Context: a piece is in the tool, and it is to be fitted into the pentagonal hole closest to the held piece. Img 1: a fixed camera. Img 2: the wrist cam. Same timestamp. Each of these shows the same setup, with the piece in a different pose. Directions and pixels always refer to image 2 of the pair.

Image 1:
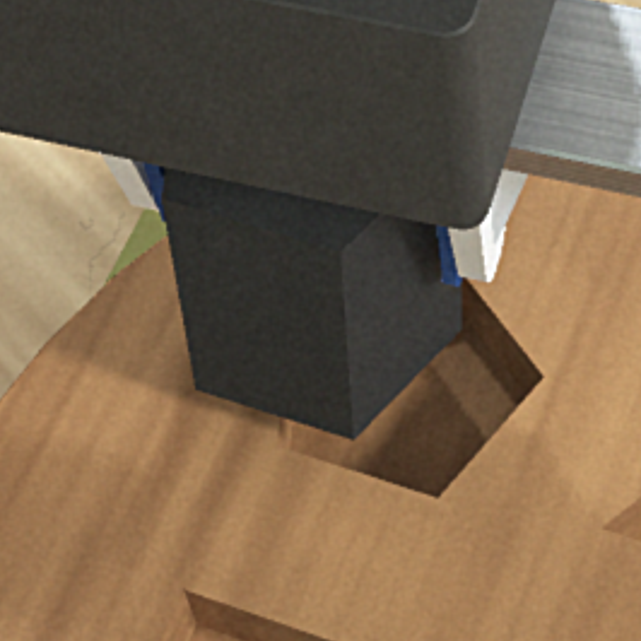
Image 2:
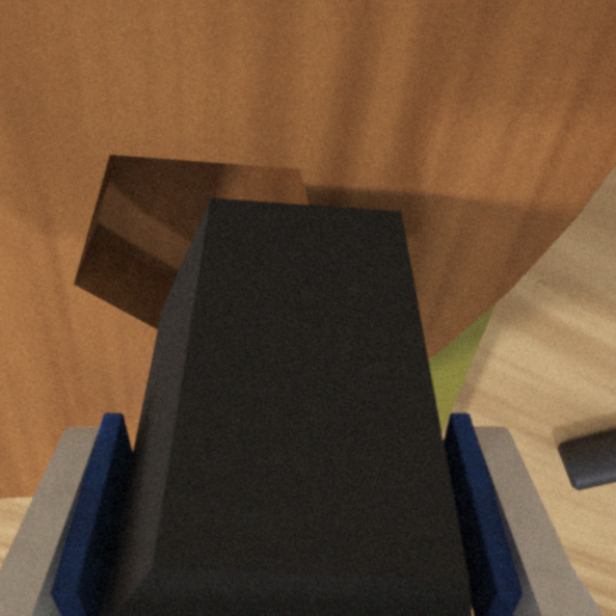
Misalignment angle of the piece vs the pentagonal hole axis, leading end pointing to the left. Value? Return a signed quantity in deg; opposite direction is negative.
0

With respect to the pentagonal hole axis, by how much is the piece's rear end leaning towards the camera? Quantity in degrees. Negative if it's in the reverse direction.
-6
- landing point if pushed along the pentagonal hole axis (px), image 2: (294, 278)

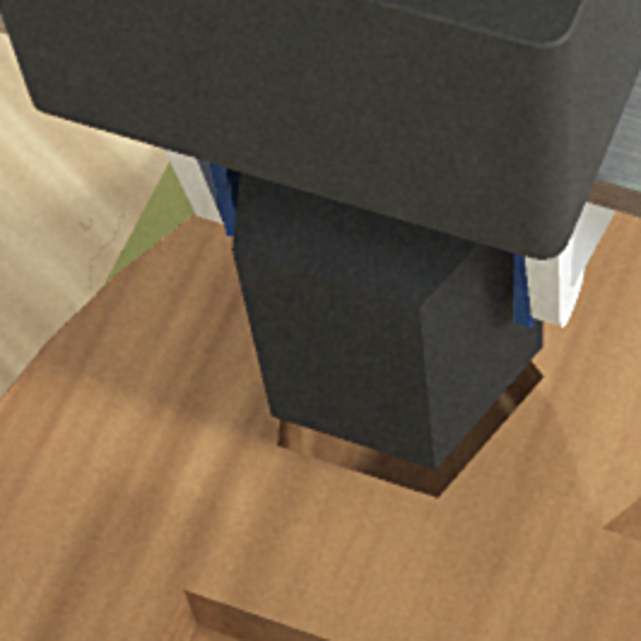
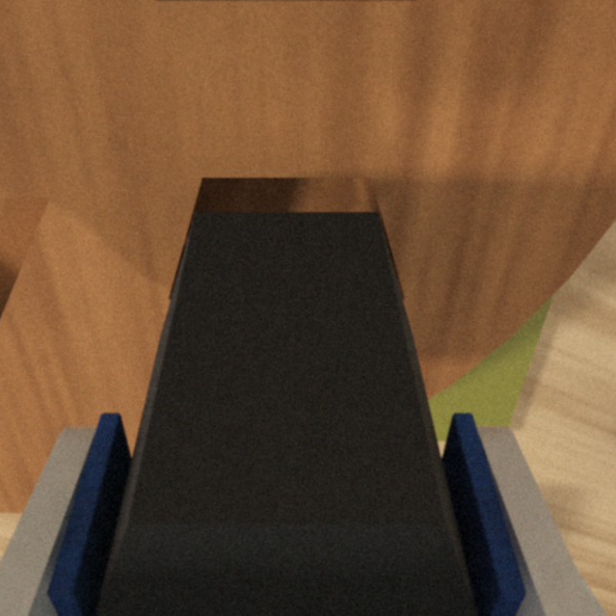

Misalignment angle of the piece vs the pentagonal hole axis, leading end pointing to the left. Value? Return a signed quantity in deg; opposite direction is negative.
0

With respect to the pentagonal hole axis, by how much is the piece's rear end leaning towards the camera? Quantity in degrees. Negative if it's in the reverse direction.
0
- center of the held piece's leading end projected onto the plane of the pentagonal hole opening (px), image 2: (286, 268)
